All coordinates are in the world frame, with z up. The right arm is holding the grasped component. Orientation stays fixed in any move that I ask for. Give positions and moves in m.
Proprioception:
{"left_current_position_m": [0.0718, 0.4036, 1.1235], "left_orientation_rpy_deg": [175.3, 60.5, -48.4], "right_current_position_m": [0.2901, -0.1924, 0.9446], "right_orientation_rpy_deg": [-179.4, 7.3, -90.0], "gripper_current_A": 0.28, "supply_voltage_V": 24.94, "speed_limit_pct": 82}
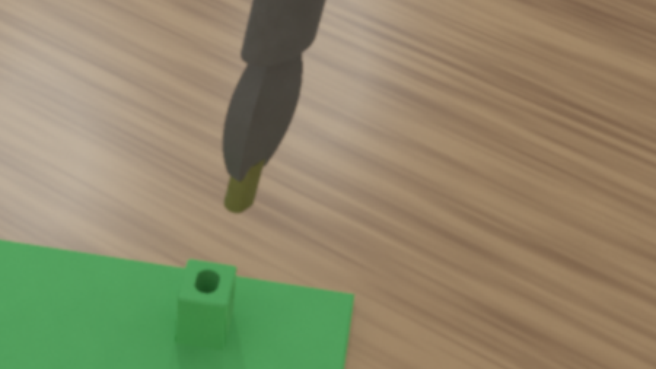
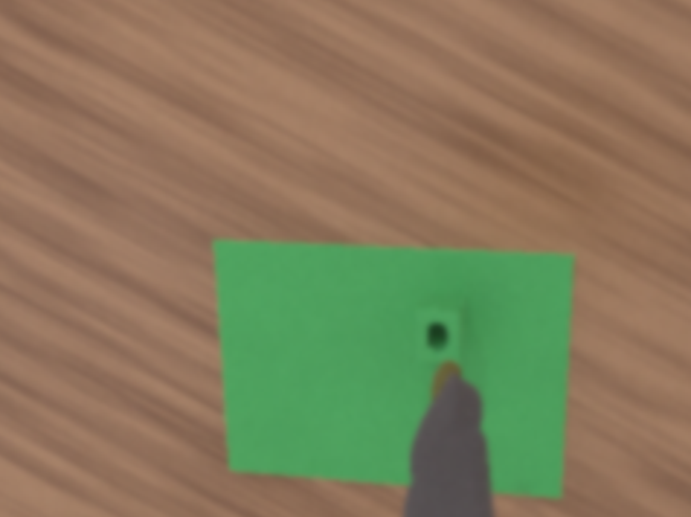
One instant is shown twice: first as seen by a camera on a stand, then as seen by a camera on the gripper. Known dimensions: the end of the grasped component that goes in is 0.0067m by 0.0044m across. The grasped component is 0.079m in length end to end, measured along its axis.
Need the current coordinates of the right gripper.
[0.2901, -0.1924, 0.9446]
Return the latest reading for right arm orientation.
[-179.4, 7.3, -90.0]
